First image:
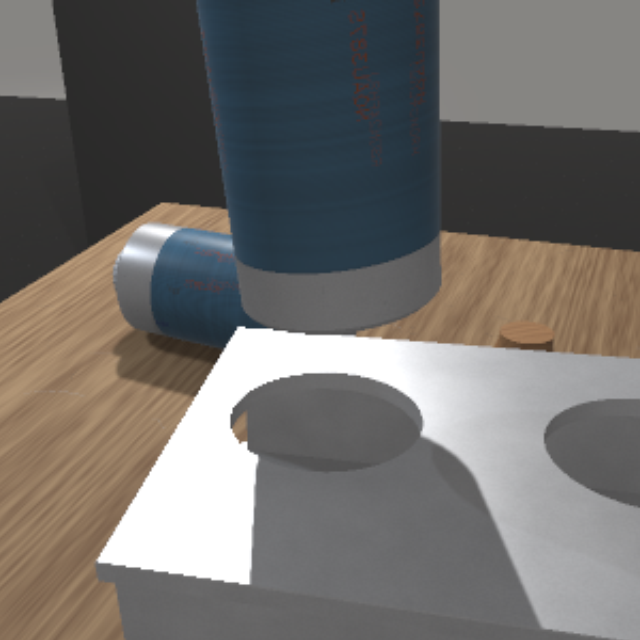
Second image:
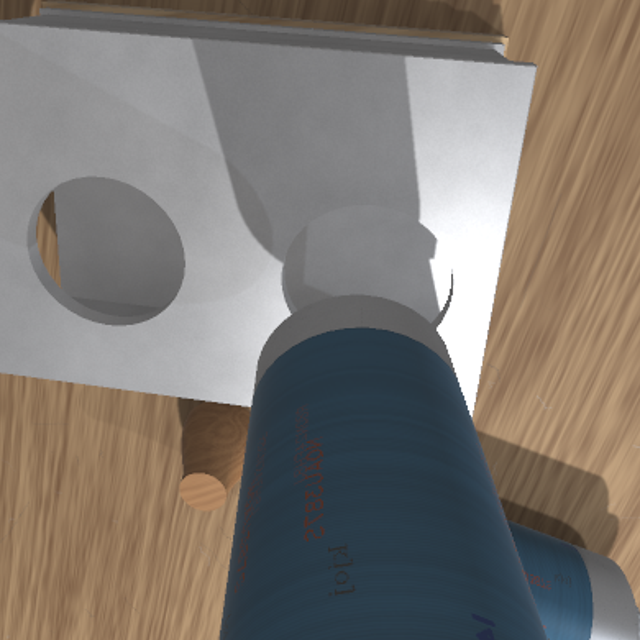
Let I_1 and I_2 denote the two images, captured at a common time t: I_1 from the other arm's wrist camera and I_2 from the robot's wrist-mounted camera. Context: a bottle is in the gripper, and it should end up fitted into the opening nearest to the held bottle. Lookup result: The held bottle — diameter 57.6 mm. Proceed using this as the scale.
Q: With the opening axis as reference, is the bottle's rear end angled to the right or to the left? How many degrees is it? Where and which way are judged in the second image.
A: 7° right

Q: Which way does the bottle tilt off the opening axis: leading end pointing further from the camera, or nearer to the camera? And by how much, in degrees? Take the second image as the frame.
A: 1° nearer

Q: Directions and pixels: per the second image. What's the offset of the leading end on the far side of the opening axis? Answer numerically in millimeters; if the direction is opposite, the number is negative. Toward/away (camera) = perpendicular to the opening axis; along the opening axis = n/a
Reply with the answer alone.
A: 11.2

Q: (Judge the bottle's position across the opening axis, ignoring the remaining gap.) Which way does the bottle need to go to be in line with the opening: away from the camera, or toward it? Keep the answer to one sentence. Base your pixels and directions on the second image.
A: It needs to go toward the camera.

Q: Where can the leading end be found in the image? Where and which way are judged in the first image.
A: [340, 296]

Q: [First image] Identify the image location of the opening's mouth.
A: [325, 417]

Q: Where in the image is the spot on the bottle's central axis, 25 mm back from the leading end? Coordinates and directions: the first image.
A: [333, 209]

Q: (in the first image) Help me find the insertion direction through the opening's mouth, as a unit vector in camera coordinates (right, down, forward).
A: [0.04, 0.80, 0.60]

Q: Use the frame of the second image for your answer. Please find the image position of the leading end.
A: [353, 375]

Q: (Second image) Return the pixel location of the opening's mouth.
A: [365, 284]

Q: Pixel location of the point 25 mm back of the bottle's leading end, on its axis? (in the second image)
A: [359, 440]

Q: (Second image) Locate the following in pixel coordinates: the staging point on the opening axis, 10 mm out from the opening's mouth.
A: [365, 299]

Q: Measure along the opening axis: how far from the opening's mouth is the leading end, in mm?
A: 34.8 mm

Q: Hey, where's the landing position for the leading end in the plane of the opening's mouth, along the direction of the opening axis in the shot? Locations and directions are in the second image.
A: [358, 312]

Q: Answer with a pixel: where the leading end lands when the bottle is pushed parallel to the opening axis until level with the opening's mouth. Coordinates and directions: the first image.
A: [336, 400]
